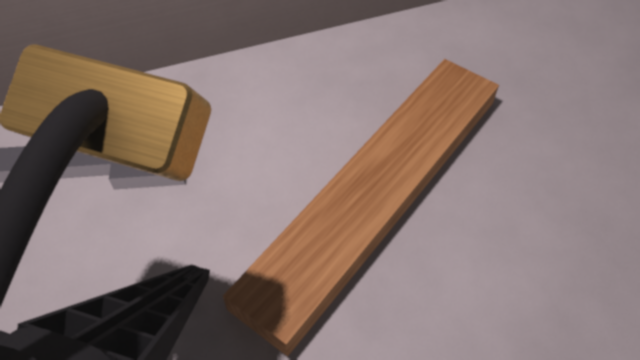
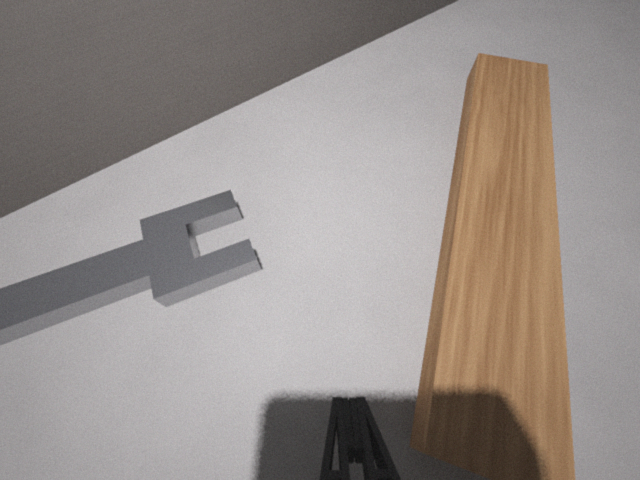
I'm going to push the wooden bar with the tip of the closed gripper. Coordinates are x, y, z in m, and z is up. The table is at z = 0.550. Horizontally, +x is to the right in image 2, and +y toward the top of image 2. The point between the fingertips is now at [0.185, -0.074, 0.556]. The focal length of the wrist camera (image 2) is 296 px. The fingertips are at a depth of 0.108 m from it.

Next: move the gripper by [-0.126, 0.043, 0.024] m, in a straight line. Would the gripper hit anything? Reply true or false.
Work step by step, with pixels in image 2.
Path of the gripper's tip: [348, 403] to [4, 269]
Height above the table: 0.006 m to 0.030 m
Nothing is in the way.
Answer: false
